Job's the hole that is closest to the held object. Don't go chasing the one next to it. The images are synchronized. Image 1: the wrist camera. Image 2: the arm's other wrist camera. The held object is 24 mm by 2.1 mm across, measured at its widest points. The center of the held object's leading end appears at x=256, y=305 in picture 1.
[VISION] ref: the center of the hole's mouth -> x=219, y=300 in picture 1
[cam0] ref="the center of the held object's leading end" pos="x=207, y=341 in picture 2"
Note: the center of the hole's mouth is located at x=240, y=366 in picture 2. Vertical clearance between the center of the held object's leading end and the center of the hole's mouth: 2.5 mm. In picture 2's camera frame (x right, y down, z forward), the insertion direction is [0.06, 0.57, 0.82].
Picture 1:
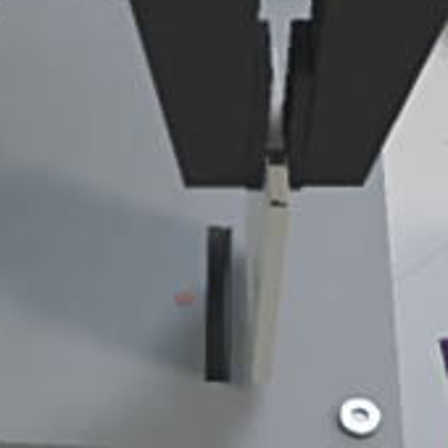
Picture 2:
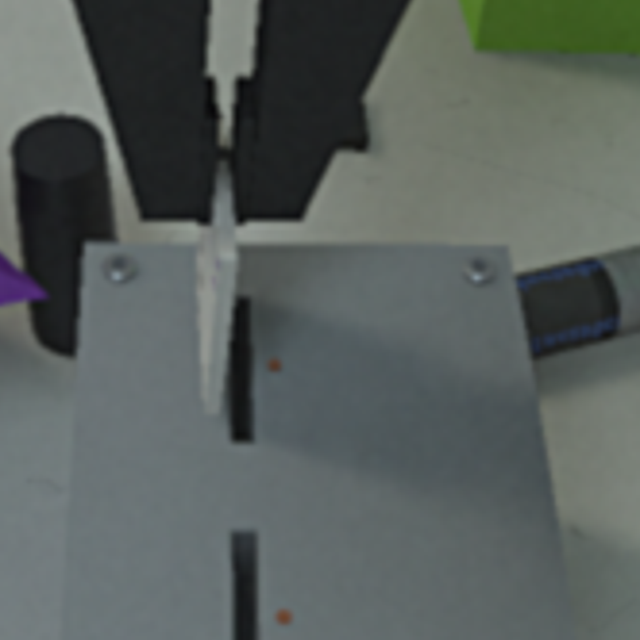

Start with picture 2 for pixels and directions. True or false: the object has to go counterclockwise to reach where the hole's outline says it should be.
False.

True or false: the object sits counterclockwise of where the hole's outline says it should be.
True.

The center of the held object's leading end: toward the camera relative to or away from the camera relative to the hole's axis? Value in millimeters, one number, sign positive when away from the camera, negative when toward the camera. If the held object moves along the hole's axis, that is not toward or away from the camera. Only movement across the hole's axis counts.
+2.1

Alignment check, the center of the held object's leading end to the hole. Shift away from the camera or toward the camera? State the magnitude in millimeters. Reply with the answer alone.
2.1 mm toward

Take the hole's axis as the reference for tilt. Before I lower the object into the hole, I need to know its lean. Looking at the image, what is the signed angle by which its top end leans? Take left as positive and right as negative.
-3°

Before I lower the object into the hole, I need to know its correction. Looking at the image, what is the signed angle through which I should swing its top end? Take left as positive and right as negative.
3°

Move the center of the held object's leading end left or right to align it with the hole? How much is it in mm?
4.7 mm right

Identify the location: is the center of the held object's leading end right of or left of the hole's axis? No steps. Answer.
Left
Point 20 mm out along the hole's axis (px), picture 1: x=232, y=197
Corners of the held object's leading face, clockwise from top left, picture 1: x=244, y=232, x=260, y=232, x=269, y=382, x=252, y=383
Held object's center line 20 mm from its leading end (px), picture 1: x=266, y=199
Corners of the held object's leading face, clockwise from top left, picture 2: x=196, y=275, x=210, y=275, x=219, y=413, x=204, y=413
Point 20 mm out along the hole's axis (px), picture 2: x=245, y=272
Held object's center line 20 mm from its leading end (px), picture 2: x=216, y=246
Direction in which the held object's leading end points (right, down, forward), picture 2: [0.01, 0.56, 0.83]
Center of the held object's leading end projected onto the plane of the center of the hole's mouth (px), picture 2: x=207, y=352
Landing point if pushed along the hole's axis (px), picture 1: x=254, y=316

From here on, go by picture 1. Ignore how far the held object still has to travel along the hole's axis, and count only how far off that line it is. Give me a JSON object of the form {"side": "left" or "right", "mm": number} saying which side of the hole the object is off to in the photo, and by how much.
{"side": "right", "mm": 4.8}
